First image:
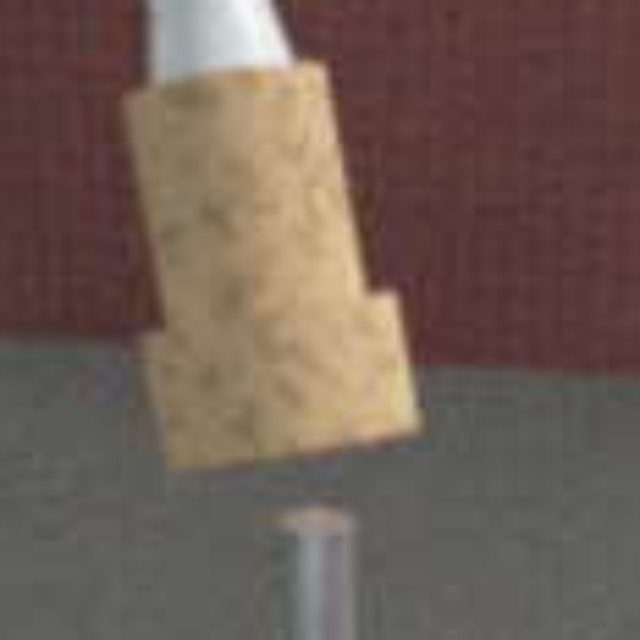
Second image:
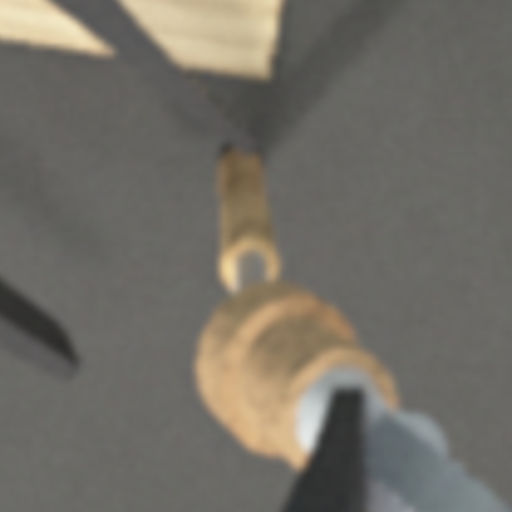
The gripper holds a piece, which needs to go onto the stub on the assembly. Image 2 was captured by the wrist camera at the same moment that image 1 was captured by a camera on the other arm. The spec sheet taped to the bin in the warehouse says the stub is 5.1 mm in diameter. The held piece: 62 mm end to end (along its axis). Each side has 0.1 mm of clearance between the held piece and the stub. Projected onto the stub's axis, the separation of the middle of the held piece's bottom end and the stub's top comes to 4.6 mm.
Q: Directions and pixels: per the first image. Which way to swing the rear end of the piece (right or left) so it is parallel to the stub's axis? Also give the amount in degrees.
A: 10° right

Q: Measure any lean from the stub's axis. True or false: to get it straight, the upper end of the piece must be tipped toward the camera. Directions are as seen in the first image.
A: True

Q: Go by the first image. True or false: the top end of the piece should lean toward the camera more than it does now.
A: True
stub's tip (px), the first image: [313, 519]
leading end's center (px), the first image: [294, 453]
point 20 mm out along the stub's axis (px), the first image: [311, 212]
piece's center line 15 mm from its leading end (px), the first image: [250, 221]
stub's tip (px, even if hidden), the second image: [258, 351]
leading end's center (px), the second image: [265, 354]
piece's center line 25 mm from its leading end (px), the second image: [345, 419]
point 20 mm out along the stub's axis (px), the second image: [263, 409]
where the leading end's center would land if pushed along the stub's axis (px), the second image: [263, 342]
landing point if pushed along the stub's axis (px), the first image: [294, 520]
